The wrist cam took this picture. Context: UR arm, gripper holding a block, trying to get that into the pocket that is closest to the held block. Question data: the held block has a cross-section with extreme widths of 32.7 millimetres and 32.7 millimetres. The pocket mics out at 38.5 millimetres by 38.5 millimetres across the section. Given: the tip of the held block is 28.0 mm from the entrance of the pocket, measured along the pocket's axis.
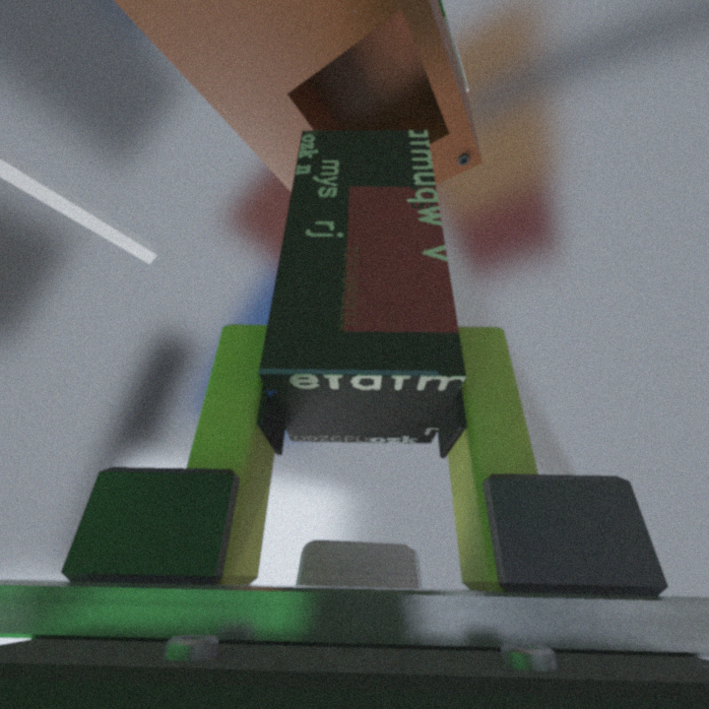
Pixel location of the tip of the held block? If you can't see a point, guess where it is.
(363, 187)
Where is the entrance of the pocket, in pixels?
(372, 114)
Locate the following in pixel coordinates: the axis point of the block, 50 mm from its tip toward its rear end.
(362, 321)
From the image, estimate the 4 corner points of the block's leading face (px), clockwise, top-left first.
(302, 130), (427, 130), (411, 231), (315, 231)
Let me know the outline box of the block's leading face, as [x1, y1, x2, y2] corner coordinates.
[302, 130, 427, 231]
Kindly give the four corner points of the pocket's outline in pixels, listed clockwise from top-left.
(286, 93), (401, 9), (449, 133), (352, 184)
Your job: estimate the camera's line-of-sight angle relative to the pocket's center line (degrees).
31 degrees
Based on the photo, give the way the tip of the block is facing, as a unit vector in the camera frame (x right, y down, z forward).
[0.02, -0.85, 0.53]
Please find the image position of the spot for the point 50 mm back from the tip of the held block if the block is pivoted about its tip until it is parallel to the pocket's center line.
(366, 333)
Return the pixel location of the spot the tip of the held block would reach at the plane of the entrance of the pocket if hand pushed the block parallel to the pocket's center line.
(362, 127)
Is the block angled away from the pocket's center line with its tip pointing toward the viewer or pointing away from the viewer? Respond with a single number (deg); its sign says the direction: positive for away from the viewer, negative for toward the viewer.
6
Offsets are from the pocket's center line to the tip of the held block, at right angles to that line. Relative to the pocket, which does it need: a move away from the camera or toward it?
toward
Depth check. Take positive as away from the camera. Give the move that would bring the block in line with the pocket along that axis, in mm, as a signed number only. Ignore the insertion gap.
-4.0
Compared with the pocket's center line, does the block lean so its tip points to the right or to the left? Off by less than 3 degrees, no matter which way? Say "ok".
ok
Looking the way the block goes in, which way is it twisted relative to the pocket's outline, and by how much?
Clockwise, 31°
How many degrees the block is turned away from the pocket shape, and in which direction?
31° clockwise
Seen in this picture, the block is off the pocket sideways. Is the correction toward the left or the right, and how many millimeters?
Toward the right, 3.3 mm
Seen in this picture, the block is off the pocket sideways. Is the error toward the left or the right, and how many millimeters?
Toward the left, 3.3 mm
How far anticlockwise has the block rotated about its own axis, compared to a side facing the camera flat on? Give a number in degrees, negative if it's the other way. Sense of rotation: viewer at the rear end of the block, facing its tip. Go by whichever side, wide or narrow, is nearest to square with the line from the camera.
0
